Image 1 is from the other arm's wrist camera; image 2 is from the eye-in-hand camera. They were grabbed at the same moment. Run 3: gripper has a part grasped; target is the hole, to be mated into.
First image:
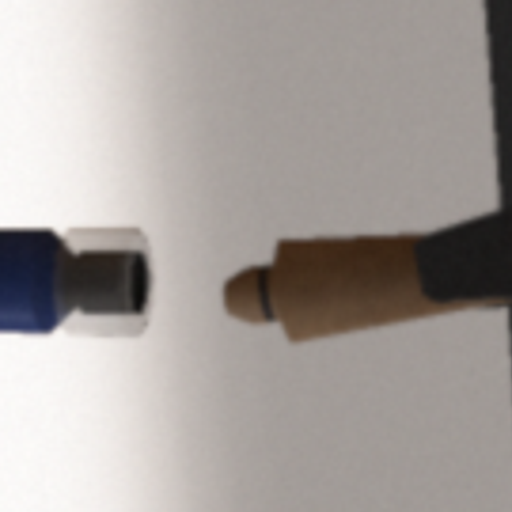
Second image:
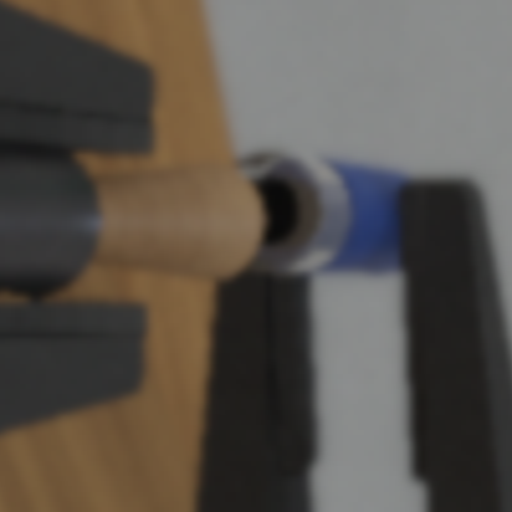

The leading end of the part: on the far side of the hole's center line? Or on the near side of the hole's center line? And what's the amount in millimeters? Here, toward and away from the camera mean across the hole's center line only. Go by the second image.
near side, 1 mm
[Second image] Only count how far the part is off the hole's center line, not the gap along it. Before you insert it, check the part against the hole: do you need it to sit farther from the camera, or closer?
Farther
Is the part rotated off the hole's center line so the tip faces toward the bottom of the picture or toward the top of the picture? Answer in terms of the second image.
up
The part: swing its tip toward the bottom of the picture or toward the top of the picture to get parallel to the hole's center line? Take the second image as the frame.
down
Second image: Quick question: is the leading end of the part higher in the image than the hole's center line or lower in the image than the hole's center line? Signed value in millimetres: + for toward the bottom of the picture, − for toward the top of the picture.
1
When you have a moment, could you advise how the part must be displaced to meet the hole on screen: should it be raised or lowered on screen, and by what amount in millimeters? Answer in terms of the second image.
Raised, 1 mm
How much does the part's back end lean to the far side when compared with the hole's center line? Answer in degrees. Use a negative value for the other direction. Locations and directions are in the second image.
7.8
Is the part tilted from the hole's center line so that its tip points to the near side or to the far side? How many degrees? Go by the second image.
near side, 7.8 degrees
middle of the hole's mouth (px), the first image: [140, 283]
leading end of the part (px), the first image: [228, 298]
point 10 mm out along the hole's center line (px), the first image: [267, 285]
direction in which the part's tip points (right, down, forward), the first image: [-0.90, 0.12, 0.42]
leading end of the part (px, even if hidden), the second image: [243, 221]
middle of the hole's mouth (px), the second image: [266, 211]
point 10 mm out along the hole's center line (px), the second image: [214, 206]
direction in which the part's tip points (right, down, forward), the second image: [0.53, 0.01, 0.85]
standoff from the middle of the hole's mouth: 7 mm
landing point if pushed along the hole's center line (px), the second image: [280, 224]
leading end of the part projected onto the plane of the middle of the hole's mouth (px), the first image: [136, 296]
